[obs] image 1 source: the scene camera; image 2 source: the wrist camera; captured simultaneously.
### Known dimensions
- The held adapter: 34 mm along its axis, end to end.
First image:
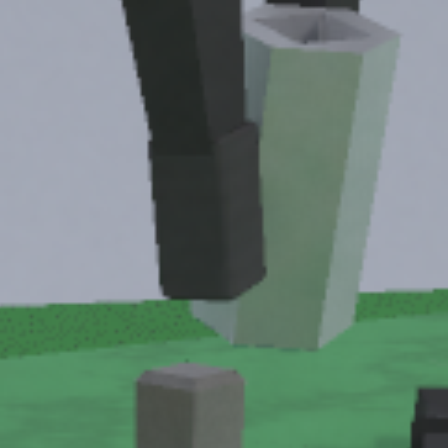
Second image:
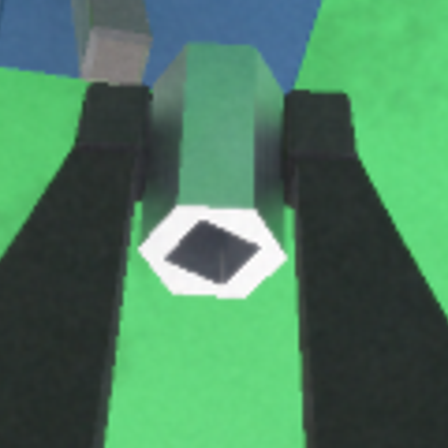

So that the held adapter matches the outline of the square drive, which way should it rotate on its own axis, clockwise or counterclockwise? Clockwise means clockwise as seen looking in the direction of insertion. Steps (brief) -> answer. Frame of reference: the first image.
Across its leading end, its midline runs from (211, 330) to (329, 311)
Matched to the square drive, that would run from (225, 338) to (314, 304)
So it's rolled about 18° clockwise
Answer: counterclockwise
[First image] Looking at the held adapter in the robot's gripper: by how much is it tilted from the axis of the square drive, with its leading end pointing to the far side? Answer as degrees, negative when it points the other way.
+13
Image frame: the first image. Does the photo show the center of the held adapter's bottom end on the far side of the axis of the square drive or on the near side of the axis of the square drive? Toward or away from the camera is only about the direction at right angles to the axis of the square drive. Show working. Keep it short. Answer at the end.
The first image: leading end at (271, 320), square drive at (190, 369)
The second image: leading end at (218, 86), square drive at (116, 62)
Let g be the gap along the axis, d the offset away from the first image's camera, and s the offset to the right in the first image
s ≈ 9.3 mm
In the first image it looks 5.8 mm out along the axis: 0.98 g + 0.18 d = 5.8
In the second image it looks 14.6 mm across the axis (right is positive): 0.95 d + 0.31 s = 14.6
Solving: g = 3.7 mm, d = 12.3 mm
Answer: far side
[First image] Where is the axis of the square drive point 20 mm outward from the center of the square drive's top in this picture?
(196, 190)
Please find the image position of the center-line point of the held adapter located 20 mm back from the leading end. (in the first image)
(294, 155)
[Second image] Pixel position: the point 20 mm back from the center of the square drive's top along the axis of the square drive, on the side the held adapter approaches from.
(128, 132)
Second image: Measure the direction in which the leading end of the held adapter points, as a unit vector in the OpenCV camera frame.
[0.02, -0.66, 0.75]
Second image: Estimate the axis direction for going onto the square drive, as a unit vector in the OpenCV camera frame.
[-0.15, -0.52, 0.84]
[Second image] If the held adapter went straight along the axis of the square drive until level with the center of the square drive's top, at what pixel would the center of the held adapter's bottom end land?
(215, 74)
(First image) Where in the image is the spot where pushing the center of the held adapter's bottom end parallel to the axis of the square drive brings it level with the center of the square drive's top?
(269, 351)
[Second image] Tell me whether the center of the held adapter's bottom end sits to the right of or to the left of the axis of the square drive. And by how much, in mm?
14.2 mm right
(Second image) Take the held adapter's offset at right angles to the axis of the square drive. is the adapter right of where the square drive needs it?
yes
